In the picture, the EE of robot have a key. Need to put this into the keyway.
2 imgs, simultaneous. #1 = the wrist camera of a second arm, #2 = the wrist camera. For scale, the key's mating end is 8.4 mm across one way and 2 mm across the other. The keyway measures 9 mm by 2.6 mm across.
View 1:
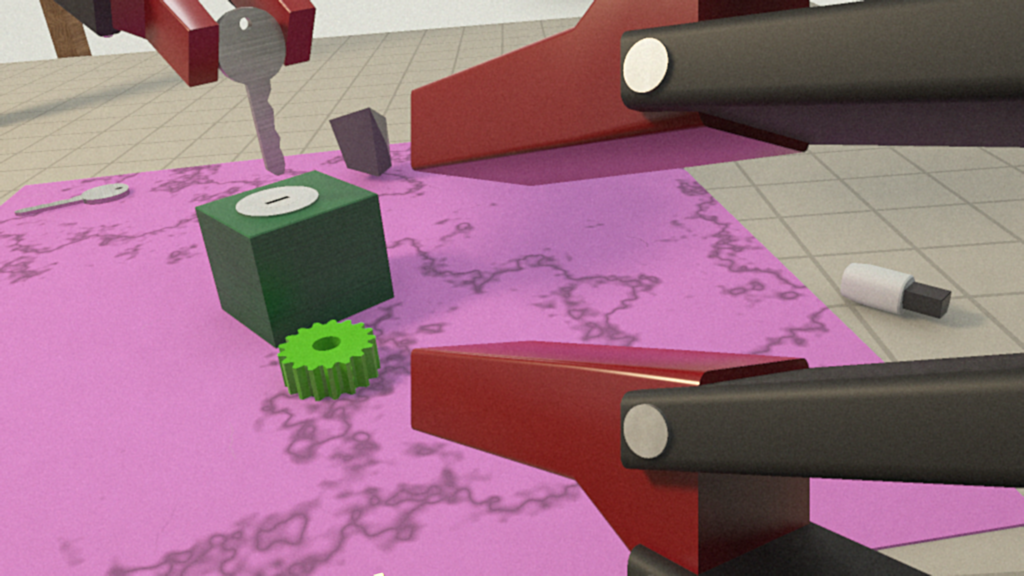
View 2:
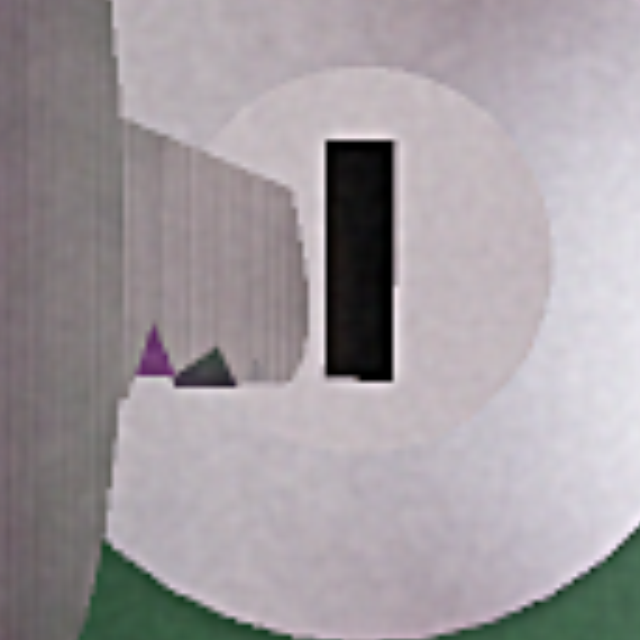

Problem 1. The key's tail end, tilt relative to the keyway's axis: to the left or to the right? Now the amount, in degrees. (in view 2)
1° left

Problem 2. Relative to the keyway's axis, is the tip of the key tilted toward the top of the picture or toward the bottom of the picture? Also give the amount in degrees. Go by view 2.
2° down

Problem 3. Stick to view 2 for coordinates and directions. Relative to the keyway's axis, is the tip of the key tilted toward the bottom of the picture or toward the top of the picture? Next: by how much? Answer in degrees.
2° down

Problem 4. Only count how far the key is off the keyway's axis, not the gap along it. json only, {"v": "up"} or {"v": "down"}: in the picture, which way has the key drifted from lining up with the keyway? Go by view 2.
{"v": "down"}

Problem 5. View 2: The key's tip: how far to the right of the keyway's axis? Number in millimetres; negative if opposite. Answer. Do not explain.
-2

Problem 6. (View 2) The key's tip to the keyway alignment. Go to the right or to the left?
Right

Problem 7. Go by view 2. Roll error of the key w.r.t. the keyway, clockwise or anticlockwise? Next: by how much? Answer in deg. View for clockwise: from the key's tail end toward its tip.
1° anticlockwise
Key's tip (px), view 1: (279, 174)
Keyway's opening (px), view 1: (277, 200)
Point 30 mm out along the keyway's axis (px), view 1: (259, 116)
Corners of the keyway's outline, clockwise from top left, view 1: (264, 203), (287, 195), (290, 197), (267, 204)
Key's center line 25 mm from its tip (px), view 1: (263, 104)
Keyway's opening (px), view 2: (359, 259)
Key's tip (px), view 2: (278, 314)
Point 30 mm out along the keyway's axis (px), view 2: (217, 234)
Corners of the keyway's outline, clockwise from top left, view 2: (326, 139), (395, 139), (393, 380), (324, 380)
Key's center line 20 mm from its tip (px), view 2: (161, 285)
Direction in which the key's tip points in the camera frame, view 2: [0.24, 0.03, 0.97]
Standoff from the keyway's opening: 9 mm
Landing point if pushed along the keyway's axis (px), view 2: (319, 318)
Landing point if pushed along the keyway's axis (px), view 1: (285, 199)
